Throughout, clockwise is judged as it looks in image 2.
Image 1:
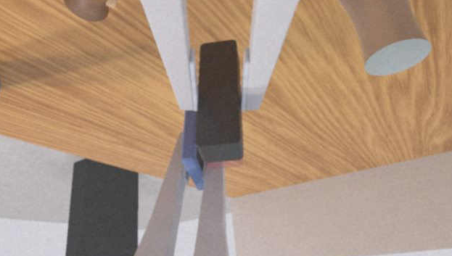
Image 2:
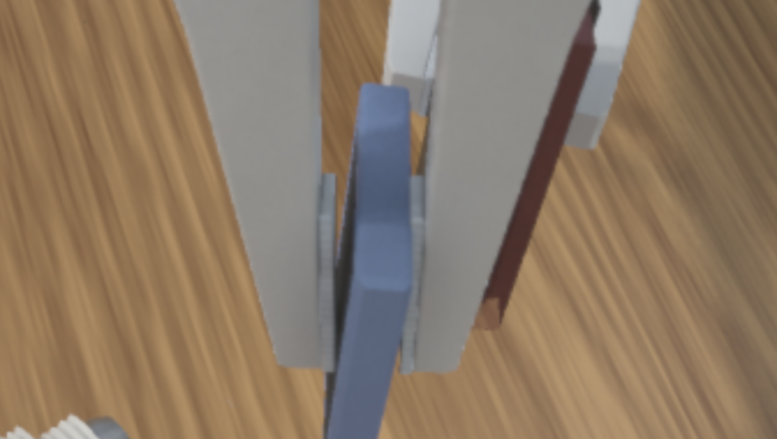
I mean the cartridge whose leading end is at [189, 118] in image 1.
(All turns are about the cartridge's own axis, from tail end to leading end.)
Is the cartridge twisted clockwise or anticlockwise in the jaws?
Clockwise
